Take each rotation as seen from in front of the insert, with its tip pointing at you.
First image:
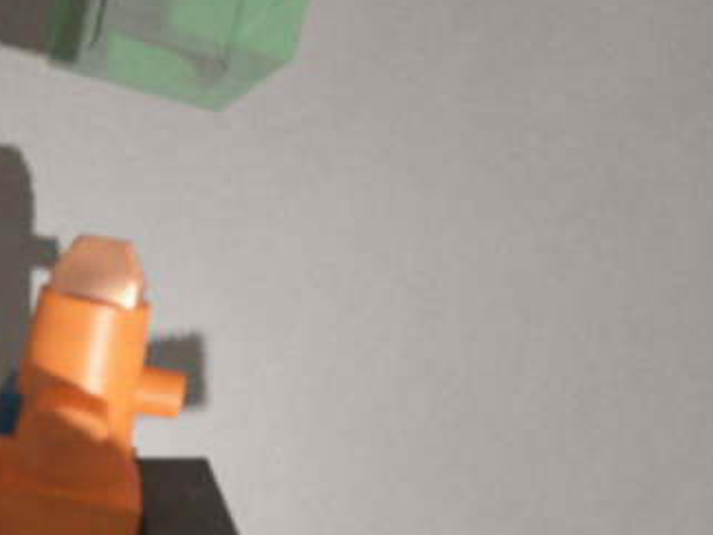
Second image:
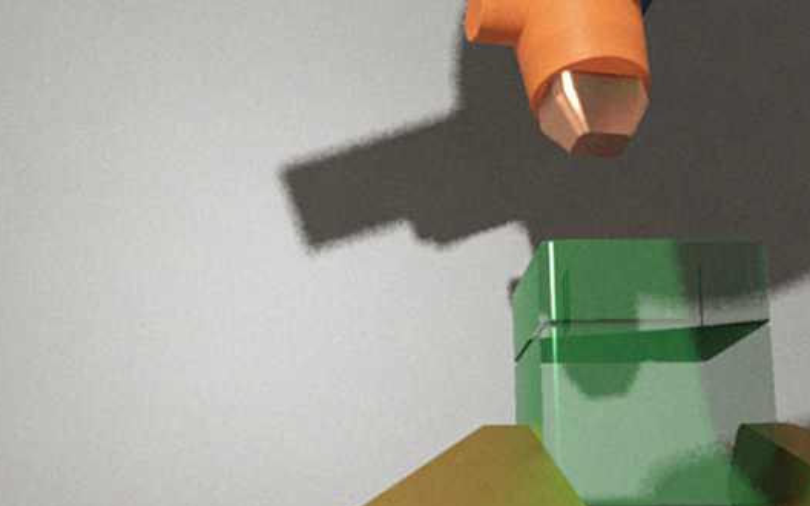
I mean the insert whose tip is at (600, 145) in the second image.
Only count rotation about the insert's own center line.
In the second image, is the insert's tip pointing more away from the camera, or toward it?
Toward
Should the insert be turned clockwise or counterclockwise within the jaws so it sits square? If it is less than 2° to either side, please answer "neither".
Counterclockwise
